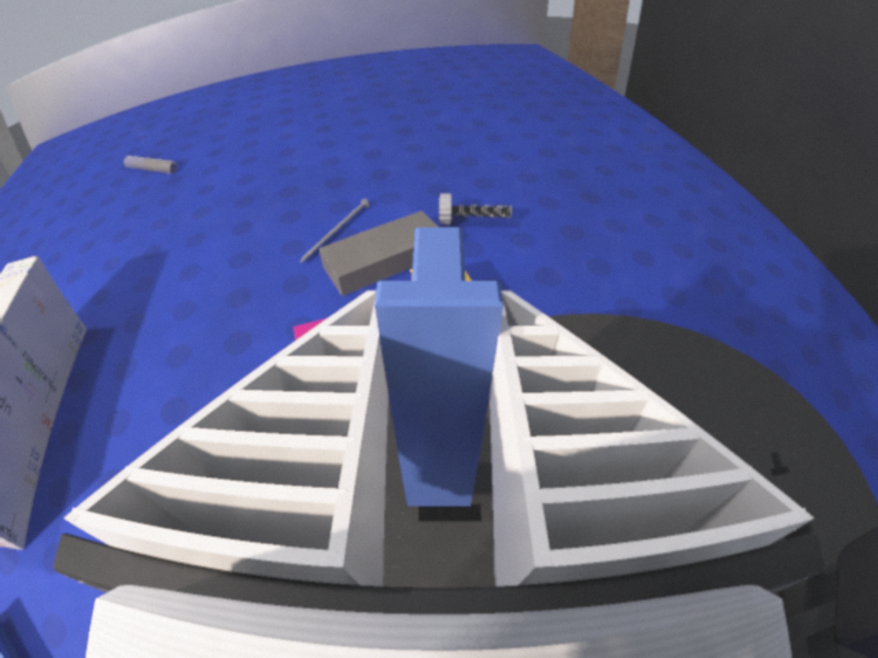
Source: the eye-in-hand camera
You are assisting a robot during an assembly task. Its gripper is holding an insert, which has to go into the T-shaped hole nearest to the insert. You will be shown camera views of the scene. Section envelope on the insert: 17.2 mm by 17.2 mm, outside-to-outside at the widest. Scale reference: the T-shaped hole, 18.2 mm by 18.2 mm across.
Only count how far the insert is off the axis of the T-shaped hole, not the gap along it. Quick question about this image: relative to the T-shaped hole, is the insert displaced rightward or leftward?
It's displaced leftward.
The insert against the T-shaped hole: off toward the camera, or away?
away
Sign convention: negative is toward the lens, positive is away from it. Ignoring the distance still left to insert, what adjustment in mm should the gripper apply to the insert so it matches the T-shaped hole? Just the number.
-1.9
